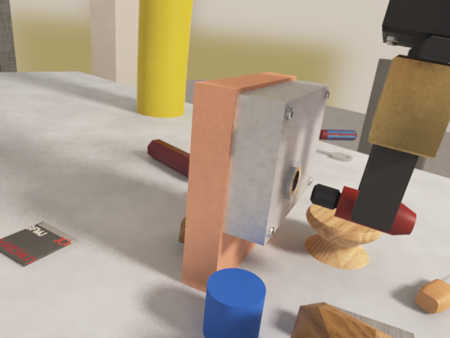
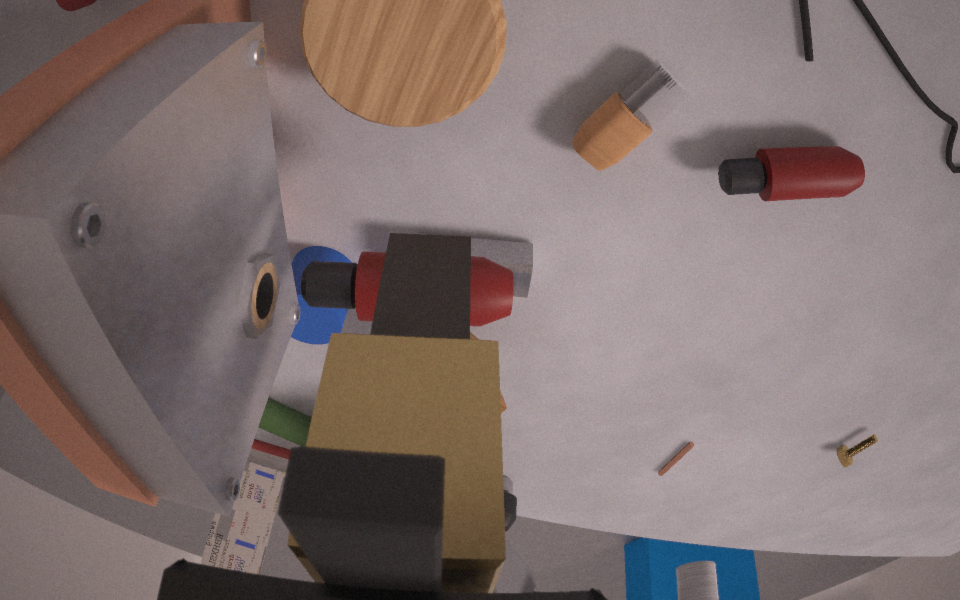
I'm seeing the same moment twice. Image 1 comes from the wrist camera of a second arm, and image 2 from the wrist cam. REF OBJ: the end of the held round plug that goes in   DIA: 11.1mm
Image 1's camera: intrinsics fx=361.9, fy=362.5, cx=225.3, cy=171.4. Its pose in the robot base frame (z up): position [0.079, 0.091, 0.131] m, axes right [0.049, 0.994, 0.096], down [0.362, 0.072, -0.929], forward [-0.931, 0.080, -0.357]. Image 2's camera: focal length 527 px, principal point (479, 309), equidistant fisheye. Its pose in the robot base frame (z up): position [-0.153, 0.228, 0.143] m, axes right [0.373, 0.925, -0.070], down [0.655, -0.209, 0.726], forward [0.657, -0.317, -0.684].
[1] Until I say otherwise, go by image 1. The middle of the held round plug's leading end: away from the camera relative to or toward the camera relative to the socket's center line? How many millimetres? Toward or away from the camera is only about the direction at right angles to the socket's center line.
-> away, 2.9 mm
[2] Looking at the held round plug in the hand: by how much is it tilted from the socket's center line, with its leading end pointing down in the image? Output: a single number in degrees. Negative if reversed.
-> -2.9
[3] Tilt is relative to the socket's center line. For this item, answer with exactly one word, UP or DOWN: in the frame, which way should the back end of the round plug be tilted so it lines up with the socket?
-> UP
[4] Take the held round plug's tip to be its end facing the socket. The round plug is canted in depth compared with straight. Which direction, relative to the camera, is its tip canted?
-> Toward the camera
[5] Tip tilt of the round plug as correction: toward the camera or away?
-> As correction, the tip should be tilted 4.2° away from the camera.
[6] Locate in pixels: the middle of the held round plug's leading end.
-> (312, 192)
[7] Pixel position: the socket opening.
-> (295, 180)
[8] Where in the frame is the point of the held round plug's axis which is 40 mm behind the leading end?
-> (391, 217)
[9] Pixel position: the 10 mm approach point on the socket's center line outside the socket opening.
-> (314, 185)
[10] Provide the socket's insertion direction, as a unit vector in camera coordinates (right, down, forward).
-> [-0.89, -0.24, 0.38]
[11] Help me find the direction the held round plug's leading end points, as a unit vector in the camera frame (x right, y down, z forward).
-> [-0.91, -0.29, 0.31]
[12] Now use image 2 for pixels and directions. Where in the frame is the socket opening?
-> (264, 296)
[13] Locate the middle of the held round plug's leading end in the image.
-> (305, 283)
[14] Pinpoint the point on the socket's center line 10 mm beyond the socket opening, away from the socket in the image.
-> (303, 301)
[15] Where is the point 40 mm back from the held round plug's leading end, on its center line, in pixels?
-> (470, 291)
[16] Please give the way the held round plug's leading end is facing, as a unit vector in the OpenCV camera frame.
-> [-1.00, -0.05, -0.05]
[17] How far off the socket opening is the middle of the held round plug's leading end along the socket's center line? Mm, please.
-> 9.3 mm
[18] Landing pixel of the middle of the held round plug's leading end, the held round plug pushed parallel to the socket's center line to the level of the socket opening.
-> (270, 279)
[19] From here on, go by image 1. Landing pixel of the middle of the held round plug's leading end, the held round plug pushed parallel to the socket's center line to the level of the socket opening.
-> (295, 187)
